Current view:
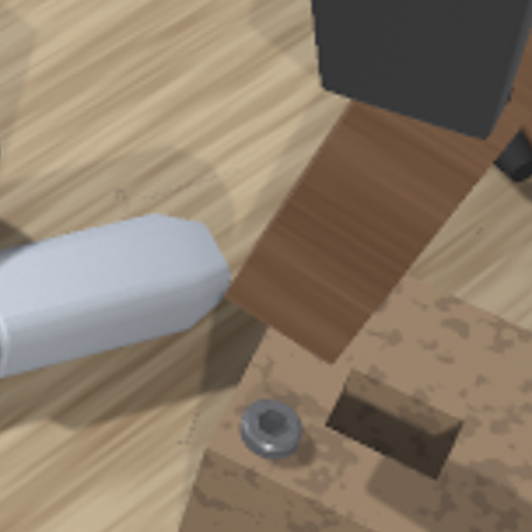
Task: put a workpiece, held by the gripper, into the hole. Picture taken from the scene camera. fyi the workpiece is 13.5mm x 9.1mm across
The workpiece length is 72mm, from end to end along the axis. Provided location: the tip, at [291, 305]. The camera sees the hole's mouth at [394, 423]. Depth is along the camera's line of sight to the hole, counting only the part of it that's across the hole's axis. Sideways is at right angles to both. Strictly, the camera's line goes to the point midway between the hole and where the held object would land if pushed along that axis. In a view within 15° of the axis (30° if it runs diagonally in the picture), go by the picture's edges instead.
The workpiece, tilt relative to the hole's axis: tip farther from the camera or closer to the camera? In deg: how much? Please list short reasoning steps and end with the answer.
If it were straight, the workpiece would be seen about 40° from end-on
It's seen about 37° from end-on
Its top leans 40 - 37 = 3° closer to the camera, so its tip points farther from the camera
Answer: farther, 3°
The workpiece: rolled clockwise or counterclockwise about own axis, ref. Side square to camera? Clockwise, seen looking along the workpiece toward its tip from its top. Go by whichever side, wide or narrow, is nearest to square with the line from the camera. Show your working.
Across its tip, its midline runs from [244, 275] to [338, 335]
Square to the camera, that would run from [246, 272] to [336, 338]
So it's rolled about 6° counterclockwise
Answer: counterclockwise
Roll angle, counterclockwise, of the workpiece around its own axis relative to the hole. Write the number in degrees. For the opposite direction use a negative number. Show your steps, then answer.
Across its tip, its midline runs from [244, 275] to [338, 335]
Matched to the hole, that would run from [244, 276] to [338, 334]
So it's rolled about 1° clockwise
Answer: -1
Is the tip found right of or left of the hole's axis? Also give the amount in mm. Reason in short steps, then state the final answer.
Tip at [291, 305], hole at [394, 423]
Gap along the axis ≈ 15.5 mm
Pushed straight in, it lands at [262, 387]
Its miss has a component of 136.5 px left
Scale that way ≈ 9.07 px/mm
Offset = 136.5 / 9.07 = 15.0 mm
Answer: left, 15.0 mm
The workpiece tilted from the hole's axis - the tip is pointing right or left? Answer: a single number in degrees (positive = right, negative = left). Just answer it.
-10
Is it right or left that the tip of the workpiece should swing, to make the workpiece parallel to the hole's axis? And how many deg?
right, 10°
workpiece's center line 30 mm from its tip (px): [398, 158]
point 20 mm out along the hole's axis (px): [440, 317]
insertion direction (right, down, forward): [-0.10, 0.73, 0.68]
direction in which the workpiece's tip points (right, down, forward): [-0.22, 0.62, 0.75]
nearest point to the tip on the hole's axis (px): [429, 342]
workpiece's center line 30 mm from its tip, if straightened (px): [355, 122]
